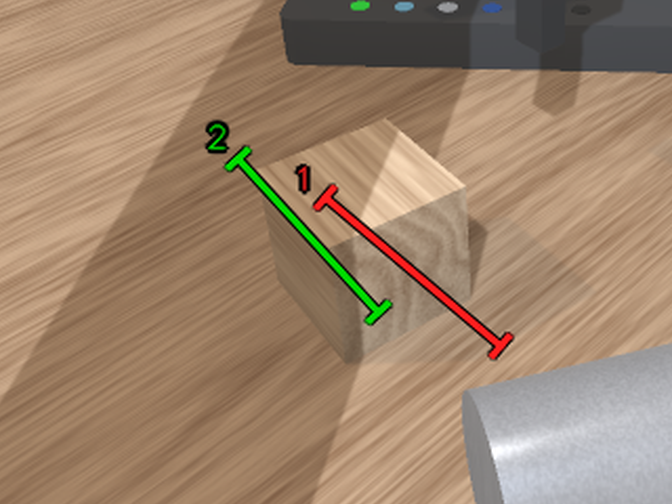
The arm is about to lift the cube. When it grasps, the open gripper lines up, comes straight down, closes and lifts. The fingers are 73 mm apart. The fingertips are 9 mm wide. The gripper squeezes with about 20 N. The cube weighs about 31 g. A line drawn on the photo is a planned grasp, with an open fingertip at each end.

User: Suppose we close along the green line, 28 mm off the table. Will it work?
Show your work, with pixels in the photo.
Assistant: Open fingertips: (238, 158) and (378, 312)
Way in: clear.
The fingers overlap it by 9 mm from their tips.
Width at the pads: 37 mm
Once gripped, the pads press on it head-on.
Weight: about 31 g
Center of mass: (366, 236), 17 mm horizontally from the middle of where it's gripped
The pads can hold that.
Answer: Yes.
